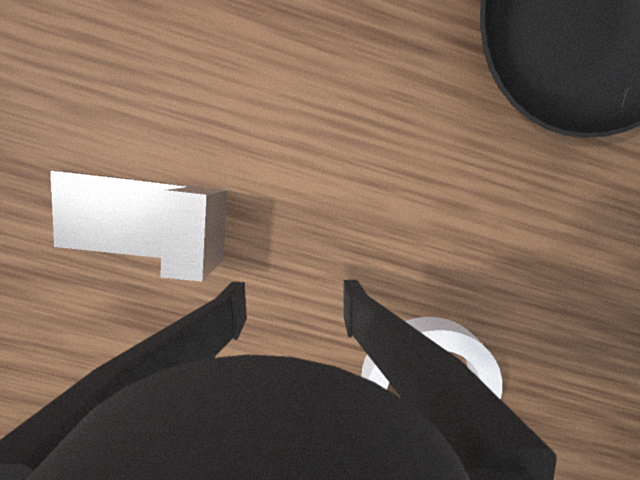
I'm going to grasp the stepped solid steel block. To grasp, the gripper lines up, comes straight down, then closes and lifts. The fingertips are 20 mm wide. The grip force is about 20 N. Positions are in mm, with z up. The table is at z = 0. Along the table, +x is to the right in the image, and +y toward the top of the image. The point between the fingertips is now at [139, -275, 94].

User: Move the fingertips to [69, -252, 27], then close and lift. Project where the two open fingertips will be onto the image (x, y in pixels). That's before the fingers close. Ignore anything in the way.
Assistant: [160, 233] and [233, 231]

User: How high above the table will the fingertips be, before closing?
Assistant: 27 mm

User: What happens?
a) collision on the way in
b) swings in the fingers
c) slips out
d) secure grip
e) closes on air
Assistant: d
